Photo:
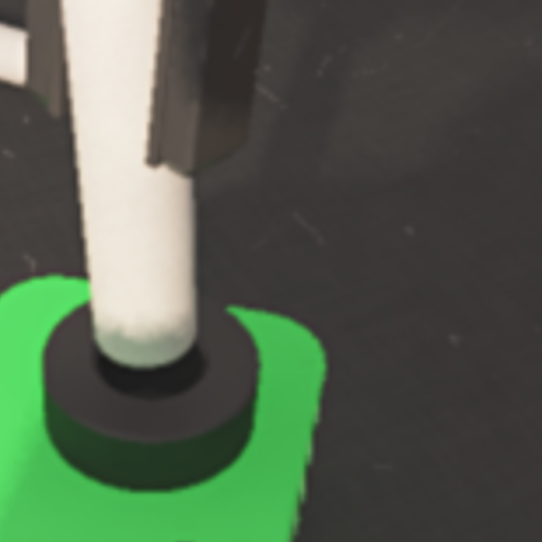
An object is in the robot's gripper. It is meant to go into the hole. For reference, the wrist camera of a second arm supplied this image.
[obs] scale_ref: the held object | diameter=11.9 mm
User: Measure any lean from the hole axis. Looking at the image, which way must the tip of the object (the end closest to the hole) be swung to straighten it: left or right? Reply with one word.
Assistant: left
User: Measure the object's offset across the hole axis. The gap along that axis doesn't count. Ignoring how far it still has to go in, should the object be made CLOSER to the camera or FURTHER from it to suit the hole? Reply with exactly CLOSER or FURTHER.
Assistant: FURTHER
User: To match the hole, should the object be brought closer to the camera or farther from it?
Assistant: Farther
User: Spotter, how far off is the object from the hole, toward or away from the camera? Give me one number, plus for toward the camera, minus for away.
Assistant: +3.6 mm
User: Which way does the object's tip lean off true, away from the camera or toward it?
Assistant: Away
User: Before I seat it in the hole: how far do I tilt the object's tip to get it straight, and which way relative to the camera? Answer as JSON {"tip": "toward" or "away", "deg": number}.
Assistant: {"tip": "toward", "deg": 3}
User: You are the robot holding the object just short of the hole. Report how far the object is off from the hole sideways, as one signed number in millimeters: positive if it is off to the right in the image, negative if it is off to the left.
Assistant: -0.7 mm
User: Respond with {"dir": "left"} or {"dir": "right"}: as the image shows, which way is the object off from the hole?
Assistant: {"dir": "left"}
